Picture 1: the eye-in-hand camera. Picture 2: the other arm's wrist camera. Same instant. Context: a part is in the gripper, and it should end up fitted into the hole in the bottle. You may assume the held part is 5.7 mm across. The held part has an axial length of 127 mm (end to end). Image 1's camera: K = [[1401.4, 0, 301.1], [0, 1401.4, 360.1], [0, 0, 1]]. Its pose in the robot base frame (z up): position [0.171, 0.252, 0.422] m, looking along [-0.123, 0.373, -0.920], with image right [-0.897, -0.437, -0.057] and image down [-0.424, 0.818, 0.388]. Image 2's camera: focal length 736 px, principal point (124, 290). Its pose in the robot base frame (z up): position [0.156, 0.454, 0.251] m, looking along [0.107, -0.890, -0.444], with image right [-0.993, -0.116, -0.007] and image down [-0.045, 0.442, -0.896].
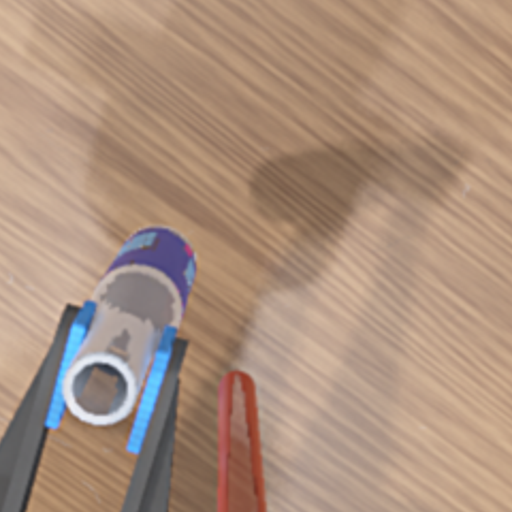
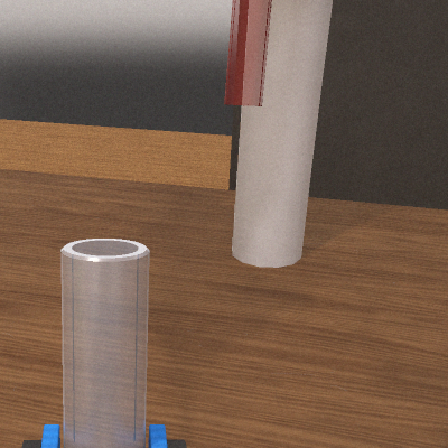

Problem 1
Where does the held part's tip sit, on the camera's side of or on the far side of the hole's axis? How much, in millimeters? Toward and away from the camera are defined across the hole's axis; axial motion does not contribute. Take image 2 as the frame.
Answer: Far side, 14.4 mm

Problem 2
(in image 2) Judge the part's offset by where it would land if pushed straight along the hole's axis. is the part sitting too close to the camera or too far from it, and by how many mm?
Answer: too far from the camera, 14.4 mm

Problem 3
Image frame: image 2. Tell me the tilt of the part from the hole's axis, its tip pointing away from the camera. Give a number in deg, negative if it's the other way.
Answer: -1

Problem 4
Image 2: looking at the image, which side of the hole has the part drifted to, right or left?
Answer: right

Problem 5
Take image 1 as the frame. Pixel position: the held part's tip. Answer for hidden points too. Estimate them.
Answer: (237, 388)

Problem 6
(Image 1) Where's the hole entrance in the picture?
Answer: (100, 389)

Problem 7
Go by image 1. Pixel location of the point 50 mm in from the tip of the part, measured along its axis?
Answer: (241, 497)

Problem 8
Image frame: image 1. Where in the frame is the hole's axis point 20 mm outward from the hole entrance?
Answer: (83, 424)

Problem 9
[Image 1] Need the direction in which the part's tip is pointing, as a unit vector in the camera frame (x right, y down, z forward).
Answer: [-0.06, -0.24, 0.97]

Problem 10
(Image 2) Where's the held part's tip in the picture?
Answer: (243, 105)

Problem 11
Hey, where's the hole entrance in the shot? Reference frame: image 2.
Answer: (105, 247)

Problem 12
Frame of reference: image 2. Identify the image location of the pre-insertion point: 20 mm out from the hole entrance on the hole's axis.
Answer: (105, 102)

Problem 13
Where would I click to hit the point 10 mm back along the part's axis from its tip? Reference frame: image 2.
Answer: (249, 35)

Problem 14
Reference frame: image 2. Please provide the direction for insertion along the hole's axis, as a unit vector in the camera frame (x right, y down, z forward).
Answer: [-0.01, 0.96, 0.29]

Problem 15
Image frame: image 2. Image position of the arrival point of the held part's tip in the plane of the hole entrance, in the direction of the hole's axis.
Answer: (235, 229)

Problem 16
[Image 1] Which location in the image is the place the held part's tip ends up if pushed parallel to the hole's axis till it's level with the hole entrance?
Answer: (240, 357)

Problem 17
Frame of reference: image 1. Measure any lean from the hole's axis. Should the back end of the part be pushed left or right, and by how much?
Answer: Left, 2°

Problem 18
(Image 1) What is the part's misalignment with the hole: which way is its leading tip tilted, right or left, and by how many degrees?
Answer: Left, 2 degrees
